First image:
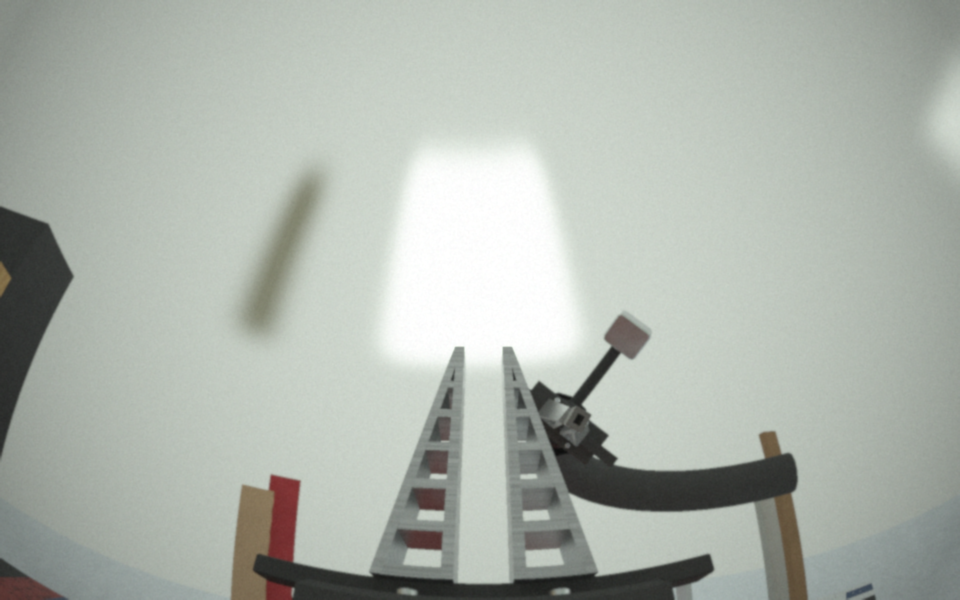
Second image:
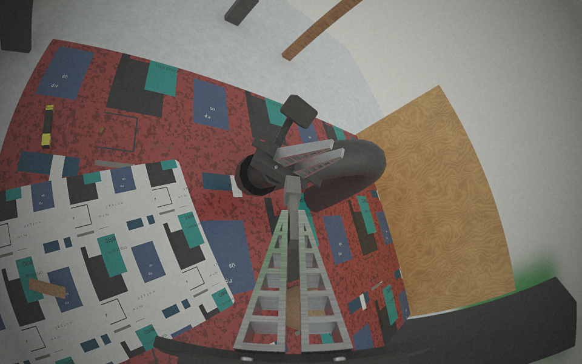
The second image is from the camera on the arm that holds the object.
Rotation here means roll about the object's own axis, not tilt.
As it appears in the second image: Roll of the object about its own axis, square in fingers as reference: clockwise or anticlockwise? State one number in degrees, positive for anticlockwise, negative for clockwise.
-9
